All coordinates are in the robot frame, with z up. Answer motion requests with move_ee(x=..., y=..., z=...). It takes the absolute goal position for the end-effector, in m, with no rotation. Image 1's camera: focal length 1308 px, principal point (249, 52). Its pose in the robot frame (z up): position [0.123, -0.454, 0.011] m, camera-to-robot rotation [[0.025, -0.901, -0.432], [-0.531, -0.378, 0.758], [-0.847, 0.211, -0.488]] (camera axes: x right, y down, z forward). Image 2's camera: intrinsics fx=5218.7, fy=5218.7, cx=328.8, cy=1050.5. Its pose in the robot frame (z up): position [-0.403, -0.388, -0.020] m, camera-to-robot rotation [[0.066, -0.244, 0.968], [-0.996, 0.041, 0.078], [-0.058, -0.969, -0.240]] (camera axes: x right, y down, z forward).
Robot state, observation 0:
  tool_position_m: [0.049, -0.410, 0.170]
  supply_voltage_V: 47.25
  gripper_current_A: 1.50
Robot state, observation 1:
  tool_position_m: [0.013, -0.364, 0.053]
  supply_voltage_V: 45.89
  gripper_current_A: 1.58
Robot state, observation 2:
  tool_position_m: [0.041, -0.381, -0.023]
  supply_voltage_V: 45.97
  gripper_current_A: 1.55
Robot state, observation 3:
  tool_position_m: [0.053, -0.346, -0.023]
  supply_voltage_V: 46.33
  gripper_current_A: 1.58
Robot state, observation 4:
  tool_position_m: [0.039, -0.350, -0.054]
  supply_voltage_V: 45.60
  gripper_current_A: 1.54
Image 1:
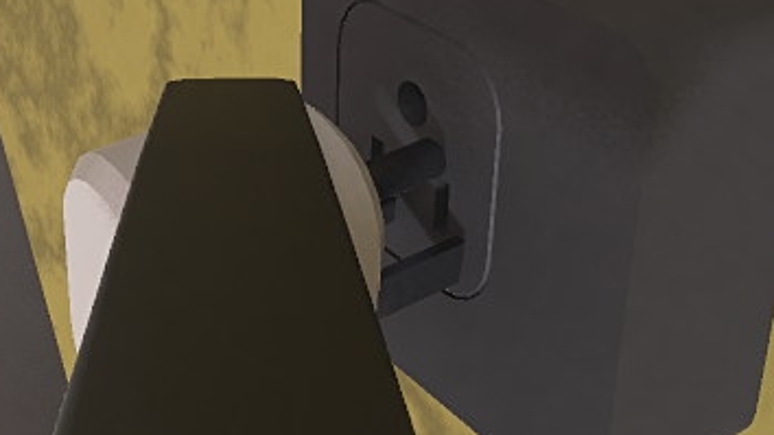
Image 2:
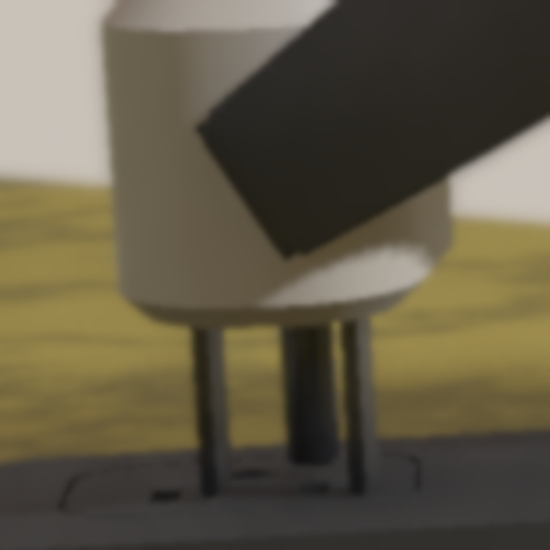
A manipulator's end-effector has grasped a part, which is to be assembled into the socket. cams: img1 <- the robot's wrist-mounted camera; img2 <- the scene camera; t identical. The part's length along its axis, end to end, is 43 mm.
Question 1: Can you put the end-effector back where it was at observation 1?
move_ee(x=0.013, y=-0.364, z=0.053)
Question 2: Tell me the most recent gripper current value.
1.54 A
